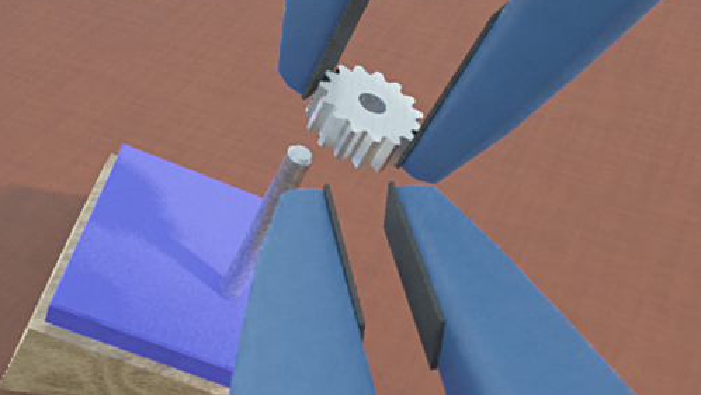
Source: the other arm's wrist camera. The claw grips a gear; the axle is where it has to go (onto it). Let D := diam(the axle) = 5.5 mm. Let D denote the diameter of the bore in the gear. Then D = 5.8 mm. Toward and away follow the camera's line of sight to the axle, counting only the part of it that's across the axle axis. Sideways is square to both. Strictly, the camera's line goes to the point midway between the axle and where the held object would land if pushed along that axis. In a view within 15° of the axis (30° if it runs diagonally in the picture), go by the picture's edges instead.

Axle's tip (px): (302, 152)
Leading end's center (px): (356, 131)
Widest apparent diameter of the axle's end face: 20 px
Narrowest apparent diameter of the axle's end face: 12 px
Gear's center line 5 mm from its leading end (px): (367, 112)
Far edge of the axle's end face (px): (305, 147)
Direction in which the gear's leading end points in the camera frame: [-0.34, 0.62, 0.71]
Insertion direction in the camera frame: [-0.33, 0.63, 0.71]
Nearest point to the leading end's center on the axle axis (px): (321, 115)
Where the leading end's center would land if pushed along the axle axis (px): (335, 167)
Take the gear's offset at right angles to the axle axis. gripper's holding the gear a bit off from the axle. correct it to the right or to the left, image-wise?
to the left
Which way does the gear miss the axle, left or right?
right
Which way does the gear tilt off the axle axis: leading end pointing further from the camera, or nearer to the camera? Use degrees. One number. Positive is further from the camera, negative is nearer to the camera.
1
